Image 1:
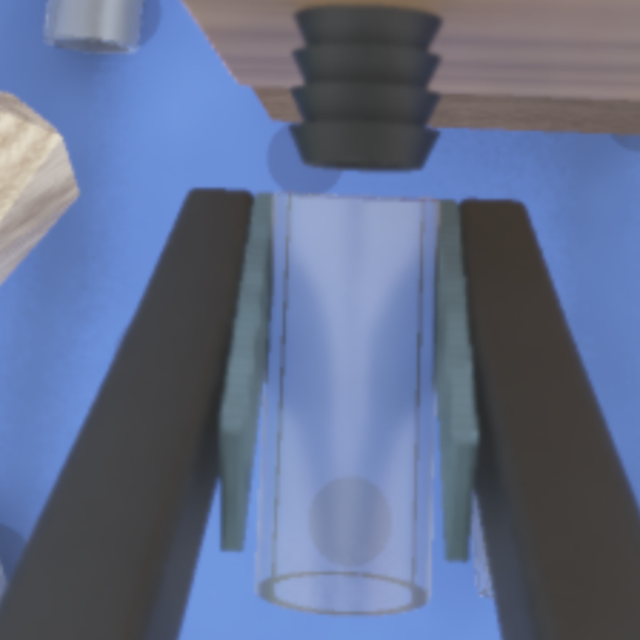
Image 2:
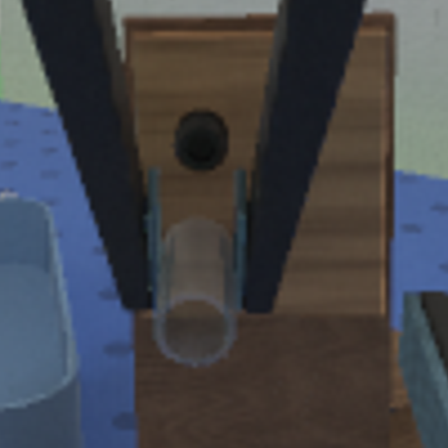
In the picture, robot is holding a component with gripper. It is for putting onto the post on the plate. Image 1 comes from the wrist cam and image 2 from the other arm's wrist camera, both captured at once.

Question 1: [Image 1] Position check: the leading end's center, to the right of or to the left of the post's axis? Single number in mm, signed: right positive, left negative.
-0.5

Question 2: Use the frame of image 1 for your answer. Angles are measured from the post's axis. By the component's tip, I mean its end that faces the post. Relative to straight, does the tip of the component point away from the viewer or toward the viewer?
toward

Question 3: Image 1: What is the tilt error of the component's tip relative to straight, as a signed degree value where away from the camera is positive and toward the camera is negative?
-4°

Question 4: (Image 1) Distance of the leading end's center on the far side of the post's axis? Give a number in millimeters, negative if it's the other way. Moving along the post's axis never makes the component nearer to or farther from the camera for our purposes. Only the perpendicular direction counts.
+22.9

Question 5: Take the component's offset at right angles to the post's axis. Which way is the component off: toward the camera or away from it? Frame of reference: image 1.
Away from the camera, 22.9 mm.
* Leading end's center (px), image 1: (356, 195)
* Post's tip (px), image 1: (362, 166)
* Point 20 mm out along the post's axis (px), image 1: (353, 430)
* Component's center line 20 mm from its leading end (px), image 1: (348, 419)
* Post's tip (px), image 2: (200, 149)
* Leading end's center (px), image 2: (198, 248)
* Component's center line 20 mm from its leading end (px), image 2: (196, 292)
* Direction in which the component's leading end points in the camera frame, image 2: [0.04, -0.25, 0.97]
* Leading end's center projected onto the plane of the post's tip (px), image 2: (198, 247)
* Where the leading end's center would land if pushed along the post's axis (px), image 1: (356, 187)

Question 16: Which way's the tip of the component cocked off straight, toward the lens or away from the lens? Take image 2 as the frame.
Toward

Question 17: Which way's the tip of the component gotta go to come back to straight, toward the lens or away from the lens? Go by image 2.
Away

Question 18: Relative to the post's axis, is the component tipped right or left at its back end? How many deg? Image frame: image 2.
0°
